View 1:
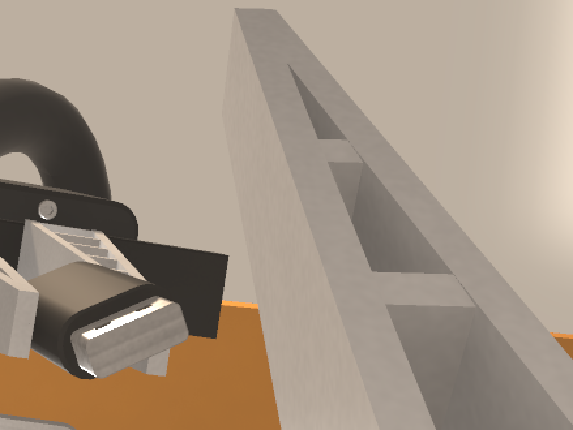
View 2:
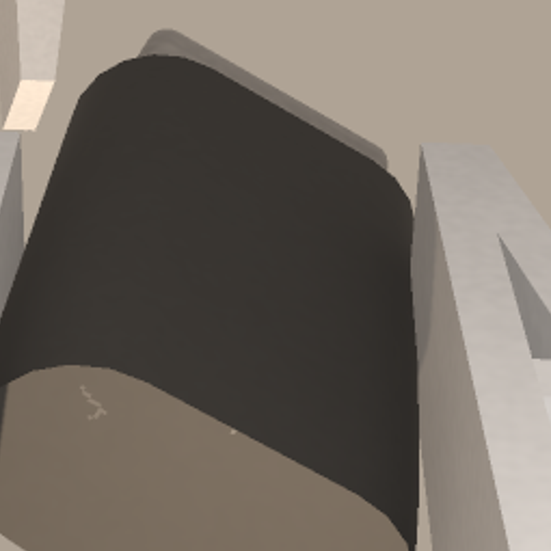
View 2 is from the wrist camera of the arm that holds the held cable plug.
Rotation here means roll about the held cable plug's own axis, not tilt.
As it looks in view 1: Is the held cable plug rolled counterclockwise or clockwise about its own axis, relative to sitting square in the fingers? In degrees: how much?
29° counterclockwise

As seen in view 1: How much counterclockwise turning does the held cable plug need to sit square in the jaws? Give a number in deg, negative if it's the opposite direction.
-29
